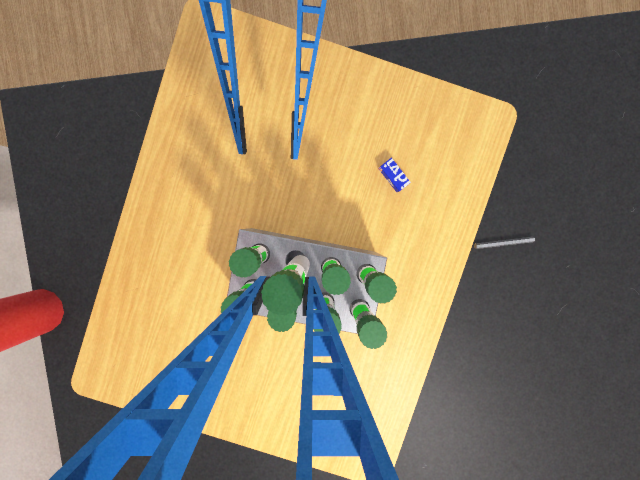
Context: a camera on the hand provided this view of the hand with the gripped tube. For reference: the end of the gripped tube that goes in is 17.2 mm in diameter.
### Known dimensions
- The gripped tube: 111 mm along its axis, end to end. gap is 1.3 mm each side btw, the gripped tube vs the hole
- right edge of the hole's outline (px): [305, 260]
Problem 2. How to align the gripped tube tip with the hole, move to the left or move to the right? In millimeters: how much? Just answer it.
left, 5 mm
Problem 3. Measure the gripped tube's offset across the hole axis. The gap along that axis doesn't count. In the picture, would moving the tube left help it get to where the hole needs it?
Yes
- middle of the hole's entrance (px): [295, 260]
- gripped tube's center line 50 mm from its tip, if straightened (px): [297, 274]
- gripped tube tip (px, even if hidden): [300, 264]
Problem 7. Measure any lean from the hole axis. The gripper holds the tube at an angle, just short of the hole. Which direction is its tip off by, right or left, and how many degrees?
Right, 2 degrees
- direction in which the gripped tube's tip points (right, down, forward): [0.03, -0.03, 1.00]
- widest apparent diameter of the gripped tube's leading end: 17 px
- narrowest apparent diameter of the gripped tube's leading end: 17 px
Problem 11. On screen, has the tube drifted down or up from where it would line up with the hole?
Down
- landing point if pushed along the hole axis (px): [301, 262]
